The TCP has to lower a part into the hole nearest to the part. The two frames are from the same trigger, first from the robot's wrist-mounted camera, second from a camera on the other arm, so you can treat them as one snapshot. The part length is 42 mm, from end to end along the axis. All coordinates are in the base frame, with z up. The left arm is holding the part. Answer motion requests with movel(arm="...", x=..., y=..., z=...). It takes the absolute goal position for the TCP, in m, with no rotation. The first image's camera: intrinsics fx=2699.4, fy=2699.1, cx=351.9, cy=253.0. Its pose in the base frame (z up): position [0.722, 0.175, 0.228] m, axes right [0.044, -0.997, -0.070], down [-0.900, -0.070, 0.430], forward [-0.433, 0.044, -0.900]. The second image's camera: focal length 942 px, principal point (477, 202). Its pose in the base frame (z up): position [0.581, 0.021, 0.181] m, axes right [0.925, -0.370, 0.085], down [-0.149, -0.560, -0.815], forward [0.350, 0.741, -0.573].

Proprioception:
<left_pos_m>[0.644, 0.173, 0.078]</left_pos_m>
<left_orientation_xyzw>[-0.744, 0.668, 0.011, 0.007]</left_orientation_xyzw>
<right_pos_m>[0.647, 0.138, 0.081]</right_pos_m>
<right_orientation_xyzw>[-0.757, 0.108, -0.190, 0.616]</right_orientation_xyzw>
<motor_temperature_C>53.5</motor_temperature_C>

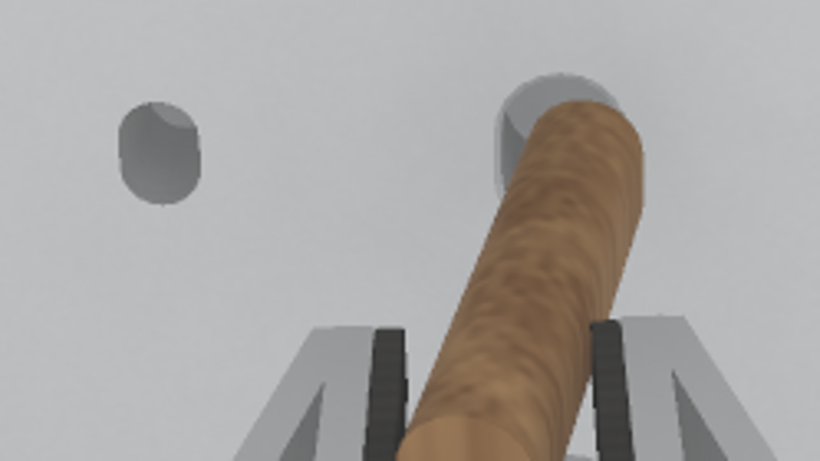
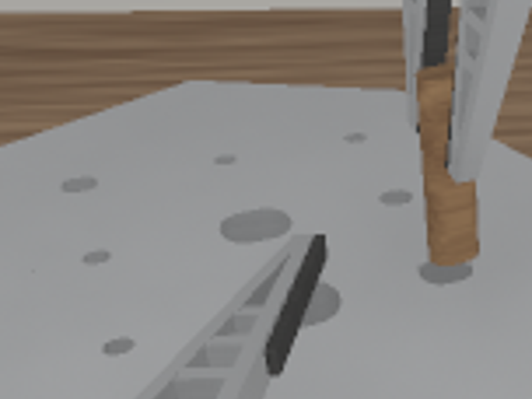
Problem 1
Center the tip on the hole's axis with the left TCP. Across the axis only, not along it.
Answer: movel(arm="left", x=0.643, y=0.175, z=0.078)
